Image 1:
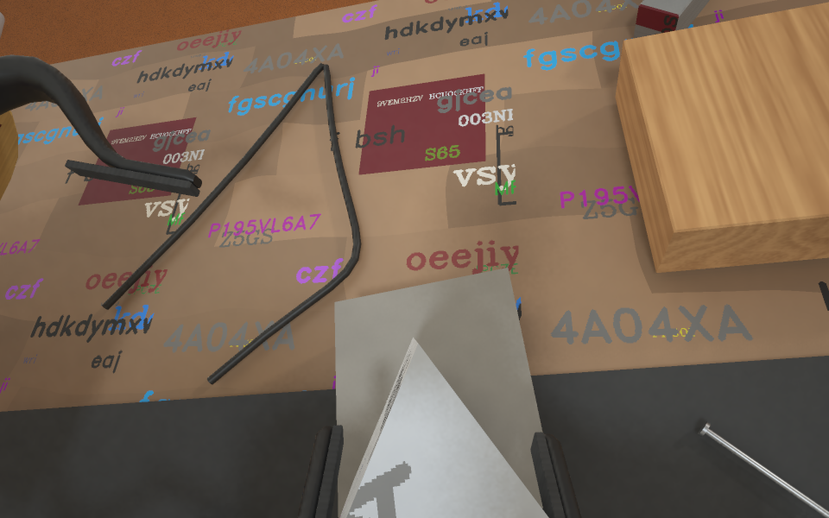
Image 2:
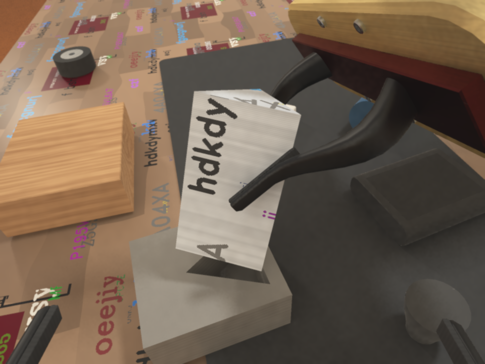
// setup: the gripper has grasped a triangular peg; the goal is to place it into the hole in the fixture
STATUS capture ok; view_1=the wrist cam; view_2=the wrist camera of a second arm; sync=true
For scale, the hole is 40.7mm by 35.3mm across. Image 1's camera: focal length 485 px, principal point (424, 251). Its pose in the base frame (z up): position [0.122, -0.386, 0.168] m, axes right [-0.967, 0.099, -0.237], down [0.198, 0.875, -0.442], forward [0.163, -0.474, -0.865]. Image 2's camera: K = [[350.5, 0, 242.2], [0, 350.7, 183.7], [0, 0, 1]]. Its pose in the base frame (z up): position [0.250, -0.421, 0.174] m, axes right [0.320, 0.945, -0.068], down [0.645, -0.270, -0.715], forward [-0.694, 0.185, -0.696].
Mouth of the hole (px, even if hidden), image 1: (434, 442)
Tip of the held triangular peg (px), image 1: (423, 425)
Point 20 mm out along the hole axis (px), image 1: (416, 433)
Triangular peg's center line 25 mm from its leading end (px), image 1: (427, 448)
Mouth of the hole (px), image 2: (232, 257)
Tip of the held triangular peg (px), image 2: (223, 245)
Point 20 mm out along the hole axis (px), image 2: (228, 231)
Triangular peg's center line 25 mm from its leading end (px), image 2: (232, 198)
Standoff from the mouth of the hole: 11 mm
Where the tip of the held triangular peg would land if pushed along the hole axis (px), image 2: (226, 259)
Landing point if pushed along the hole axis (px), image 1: (433, 430)
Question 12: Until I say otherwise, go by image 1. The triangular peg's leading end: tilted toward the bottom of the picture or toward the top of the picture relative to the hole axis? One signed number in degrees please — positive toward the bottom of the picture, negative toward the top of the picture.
-18
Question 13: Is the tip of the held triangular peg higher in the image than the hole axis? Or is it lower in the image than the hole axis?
Higher
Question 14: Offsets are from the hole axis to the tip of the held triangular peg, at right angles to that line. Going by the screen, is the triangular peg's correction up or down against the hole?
The correction is down on the screen.
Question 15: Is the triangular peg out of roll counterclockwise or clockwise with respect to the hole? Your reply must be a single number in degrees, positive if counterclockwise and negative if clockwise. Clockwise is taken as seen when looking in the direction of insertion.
-1
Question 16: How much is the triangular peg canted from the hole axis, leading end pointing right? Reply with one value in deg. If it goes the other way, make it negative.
-15
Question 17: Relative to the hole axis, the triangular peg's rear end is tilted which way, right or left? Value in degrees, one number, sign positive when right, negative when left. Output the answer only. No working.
15
